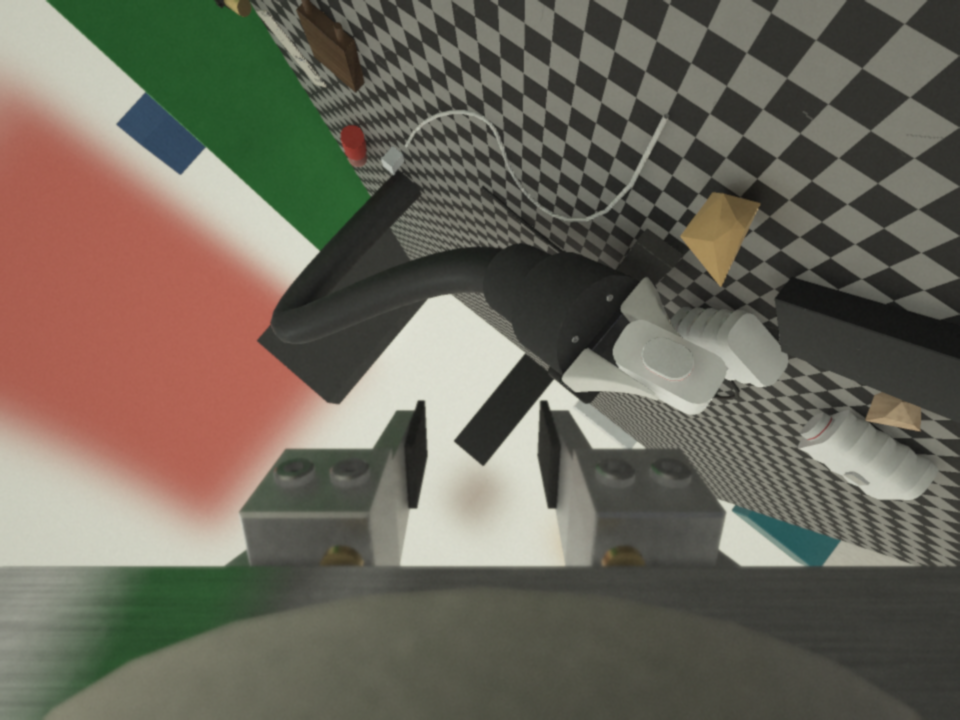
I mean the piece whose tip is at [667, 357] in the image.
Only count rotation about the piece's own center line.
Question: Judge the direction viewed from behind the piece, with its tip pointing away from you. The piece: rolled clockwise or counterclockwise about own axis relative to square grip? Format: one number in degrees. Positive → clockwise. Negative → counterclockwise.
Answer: 8

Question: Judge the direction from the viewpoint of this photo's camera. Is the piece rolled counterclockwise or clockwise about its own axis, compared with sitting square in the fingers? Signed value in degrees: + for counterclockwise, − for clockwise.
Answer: 8

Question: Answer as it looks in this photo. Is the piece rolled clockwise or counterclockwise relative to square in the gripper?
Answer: Counterclockwise
